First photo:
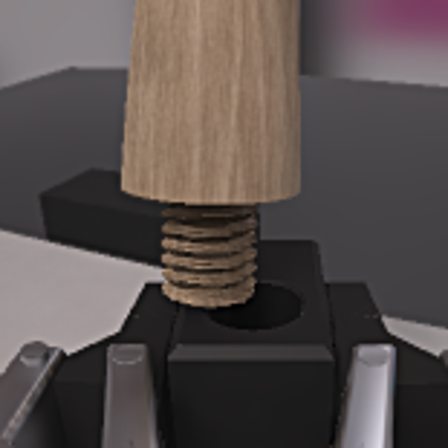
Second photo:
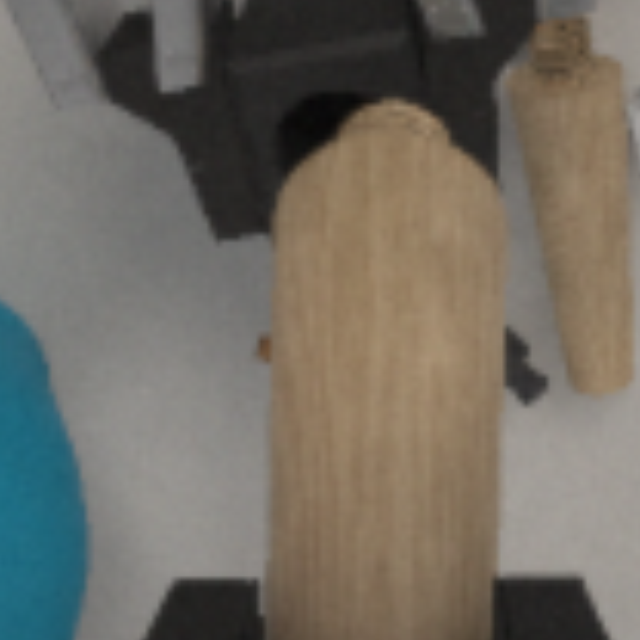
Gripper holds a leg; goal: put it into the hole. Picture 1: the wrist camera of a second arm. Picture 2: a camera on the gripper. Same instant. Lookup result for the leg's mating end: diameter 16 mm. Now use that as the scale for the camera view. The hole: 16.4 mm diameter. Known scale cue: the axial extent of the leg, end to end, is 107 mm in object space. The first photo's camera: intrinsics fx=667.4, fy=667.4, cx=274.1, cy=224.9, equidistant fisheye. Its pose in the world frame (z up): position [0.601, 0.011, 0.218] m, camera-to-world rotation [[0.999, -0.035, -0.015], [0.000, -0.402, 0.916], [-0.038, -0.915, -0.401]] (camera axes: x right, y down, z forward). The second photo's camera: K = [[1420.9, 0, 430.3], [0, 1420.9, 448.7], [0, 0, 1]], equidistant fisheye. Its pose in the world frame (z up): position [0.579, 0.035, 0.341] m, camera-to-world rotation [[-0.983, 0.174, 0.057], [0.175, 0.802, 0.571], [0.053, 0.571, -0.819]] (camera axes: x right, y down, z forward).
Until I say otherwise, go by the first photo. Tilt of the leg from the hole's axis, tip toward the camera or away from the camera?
toward

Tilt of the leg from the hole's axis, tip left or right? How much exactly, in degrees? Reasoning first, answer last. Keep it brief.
Tip at (208, 292)
30 mm back along its center line: (213, 111)
If it were straight, that would be at (201, 116)
The difference has a component of 10.7 px right
At about 6.46 px/mm, that's 10.7 / 6.46 = 1.7 mm
Its rear end leans asin(1.7 / 30) = 3° that way, so its tip points left
Answer: left, 3 degrees

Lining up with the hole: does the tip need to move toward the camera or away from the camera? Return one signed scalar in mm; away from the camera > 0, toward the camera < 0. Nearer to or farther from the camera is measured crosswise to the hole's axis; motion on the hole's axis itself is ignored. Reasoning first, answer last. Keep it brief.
The first photo: tip at (208, 292), hole at (253, 302)
The second photo: tip at (392, 148), hole at (336, 148)
Let g be the gap along the axis, d the offset away from the first photo's camera, and s the offset to the right in the first photo
s ≈ -7.5 mm
In the first photo it looks 1.8 mm out along the axis: 0.87 g + 0.5 d + 0.02 s = 1.8
In the second photo it looks -0.7 mm out along the axis: 0.4 g + 0.85 d + 0.33 s = -0.7
Solving: g = 1.4 mm, d = 1.4 mm
Answer: -1.4
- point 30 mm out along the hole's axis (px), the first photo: (251, 127)
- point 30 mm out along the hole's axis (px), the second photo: (326, 250)
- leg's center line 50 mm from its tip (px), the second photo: (385, 408)
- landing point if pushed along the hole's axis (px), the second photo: (392, 144)
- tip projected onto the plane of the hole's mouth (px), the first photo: (209, 299)
